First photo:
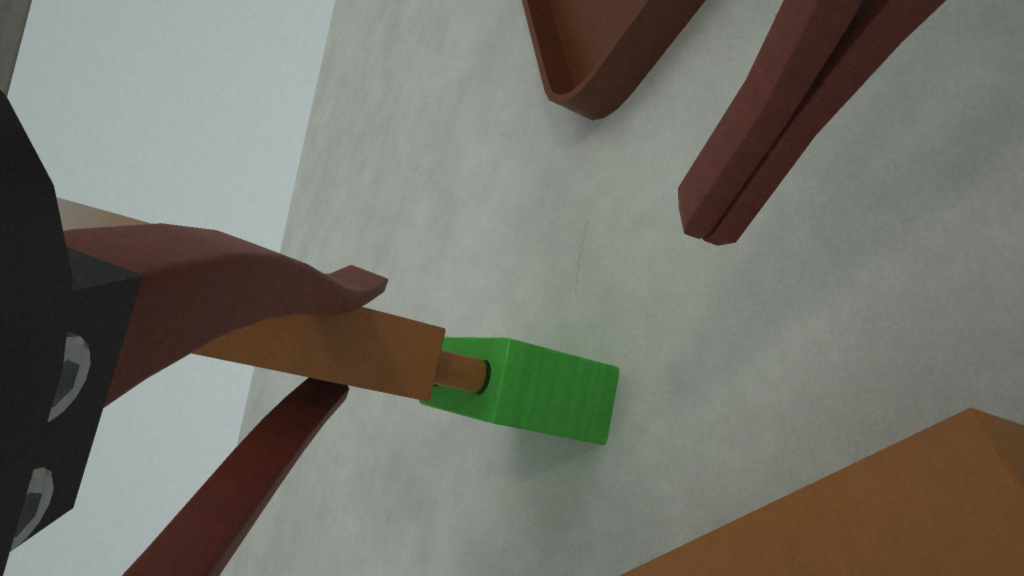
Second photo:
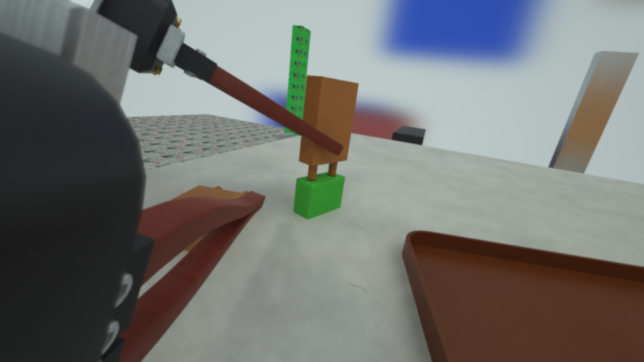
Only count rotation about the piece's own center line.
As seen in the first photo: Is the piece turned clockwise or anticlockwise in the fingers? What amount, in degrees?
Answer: anticlockwise, 20.5 degrees
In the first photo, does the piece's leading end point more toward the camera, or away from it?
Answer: away
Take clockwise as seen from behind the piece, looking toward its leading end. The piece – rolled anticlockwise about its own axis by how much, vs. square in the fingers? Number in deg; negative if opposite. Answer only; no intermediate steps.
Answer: 20.5
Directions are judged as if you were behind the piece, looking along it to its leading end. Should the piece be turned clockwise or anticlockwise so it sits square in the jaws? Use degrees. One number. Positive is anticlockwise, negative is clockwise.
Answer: -20.5
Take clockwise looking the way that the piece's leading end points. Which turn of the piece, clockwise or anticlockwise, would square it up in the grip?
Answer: clockwise
